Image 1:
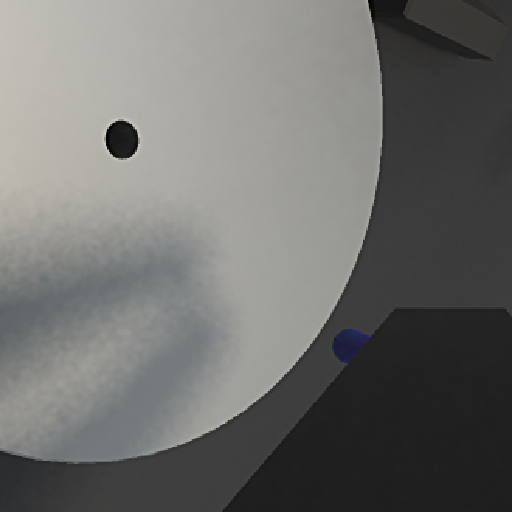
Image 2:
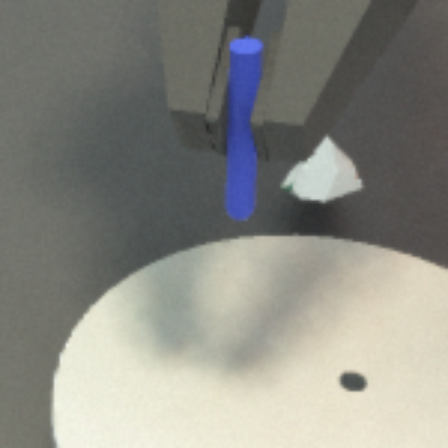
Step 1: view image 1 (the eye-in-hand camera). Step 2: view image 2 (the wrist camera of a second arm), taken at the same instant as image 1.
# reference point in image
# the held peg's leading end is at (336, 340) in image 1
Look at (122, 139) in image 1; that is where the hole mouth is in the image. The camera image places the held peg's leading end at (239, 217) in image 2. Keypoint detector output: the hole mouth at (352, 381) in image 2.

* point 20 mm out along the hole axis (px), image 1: (223, 157)
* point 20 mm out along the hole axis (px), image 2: (377, 298)
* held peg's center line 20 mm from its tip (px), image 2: (243, 109)
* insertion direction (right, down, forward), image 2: [-0.02, 0.67, 0.74]
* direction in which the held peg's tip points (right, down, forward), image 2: [0.09, 0.70, 0.71]
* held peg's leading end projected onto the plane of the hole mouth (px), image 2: (216, 351)
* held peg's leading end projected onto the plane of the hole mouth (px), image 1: (183, 293)
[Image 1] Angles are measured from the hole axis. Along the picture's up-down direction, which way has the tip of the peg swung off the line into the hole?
Upward
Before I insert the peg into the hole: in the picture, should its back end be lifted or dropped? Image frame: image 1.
Lifted
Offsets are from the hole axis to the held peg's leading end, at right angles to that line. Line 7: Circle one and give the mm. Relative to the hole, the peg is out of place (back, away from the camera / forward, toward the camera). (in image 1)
Back, away from the camera, 16 mm
